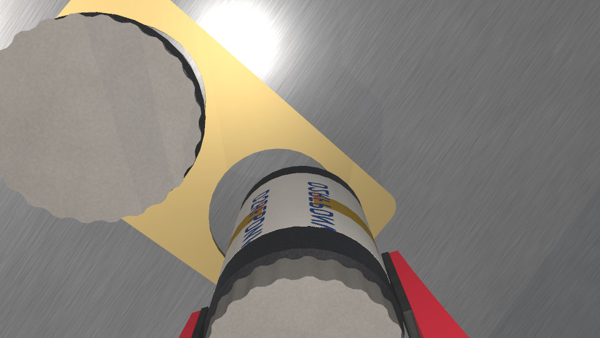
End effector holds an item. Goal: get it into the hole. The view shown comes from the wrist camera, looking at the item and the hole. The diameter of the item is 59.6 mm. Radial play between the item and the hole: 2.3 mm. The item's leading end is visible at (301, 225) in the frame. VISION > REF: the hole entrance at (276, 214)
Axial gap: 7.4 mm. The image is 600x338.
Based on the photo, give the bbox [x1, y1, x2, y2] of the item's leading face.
[242, 169, 360, 279]
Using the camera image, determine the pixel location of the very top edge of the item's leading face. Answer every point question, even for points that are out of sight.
(301, 169)
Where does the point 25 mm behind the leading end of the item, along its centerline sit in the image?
(302, 247)
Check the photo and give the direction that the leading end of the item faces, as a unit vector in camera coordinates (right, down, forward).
[-0.02, -0.26, 0.96]
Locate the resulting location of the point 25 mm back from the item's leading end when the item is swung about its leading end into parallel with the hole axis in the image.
(313, 244)
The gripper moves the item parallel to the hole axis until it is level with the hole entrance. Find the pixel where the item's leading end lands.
(298, 221)
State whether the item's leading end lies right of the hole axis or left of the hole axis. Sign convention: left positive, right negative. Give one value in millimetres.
-10.5
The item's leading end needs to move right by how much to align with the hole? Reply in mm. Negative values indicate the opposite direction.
-10.5
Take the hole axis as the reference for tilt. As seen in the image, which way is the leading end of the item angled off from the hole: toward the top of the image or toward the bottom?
top
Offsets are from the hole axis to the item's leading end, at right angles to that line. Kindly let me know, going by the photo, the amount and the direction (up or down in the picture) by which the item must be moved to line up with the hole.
Up, 3.9 mm
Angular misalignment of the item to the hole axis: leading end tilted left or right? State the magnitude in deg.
12° right
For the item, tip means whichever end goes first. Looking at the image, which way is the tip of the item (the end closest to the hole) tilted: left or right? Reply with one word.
right
